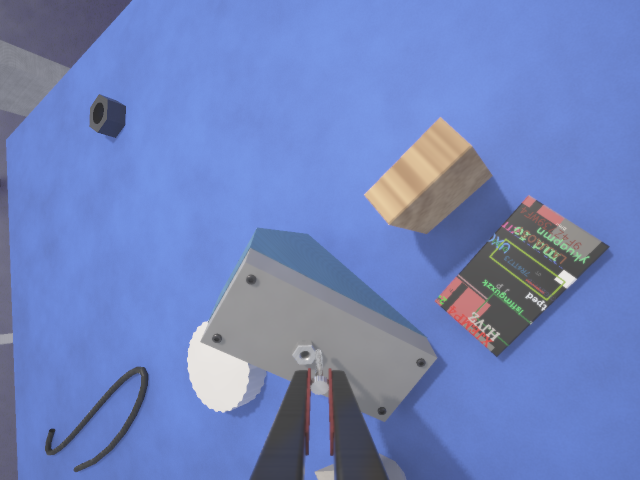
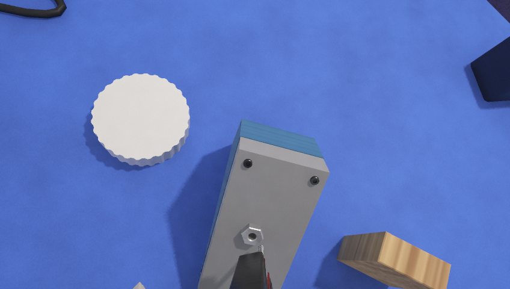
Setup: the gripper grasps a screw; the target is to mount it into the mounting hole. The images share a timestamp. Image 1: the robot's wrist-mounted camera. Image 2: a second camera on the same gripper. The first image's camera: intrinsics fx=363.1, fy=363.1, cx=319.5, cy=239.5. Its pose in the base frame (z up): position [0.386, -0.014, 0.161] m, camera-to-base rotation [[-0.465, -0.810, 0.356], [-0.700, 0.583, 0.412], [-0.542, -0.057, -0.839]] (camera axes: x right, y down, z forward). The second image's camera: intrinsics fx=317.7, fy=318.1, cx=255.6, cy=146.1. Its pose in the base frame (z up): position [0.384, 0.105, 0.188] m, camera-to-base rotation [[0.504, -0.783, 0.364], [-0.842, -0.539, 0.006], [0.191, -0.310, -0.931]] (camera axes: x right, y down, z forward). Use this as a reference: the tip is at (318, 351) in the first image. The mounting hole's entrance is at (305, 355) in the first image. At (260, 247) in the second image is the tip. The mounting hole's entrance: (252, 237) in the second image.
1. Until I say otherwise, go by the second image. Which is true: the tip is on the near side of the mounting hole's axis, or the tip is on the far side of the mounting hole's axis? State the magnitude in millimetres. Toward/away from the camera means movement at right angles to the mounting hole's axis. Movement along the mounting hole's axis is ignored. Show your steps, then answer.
The second image: tip at (260, 247), mounting hole at (252, 237)
The first image: tip at (318, 351), mounting hole at (305, 355)
Let g be the gap along the axis, d the offset away from the second image's camera, and s the offset to the right in the second image
s ≈ 4.2 mm
In the second image it looks 4.7 mm out along the axis: 0.62 g + 0.78 d - 0.02 s = 4.7
In the first image it looks 5.7 mm across the axis (right is positive): 0.97 d + 0.24 s = 5.7
Solving: g = 1.6 mm, d = 4.8 mm
=> 4.8 mm to the far side
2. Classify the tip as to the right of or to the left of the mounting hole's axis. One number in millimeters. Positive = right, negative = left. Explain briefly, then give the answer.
Tip at (260, 247), mounting hole at (252, 237)
Gap along the axis ≈ 1.6 mm
Pushed straight in, it lands at (260, 245)
Its miss has a component of 8.5 px right
Scale that way ≈ 2.05 px/mm
Offset = 8.5 / 2.05 = 4.1 mm
=> 4.1
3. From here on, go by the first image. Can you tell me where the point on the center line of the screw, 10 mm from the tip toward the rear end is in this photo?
(319, 369)
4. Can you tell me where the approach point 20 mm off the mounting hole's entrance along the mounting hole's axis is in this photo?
(305, 389)
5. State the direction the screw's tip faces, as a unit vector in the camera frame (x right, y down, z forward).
[-0.03, -0.40, 0.92]
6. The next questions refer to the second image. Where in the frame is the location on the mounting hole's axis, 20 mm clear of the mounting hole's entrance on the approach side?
(252, 267)
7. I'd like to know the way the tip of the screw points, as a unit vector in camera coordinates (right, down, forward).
[0.06, -0.38, 0.92]
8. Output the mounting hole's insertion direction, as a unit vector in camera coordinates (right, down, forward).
[-0.01, -0.39, 0.92]
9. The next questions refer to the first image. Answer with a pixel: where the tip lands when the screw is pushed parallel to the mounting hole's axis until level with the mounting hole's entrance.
(318, 349)
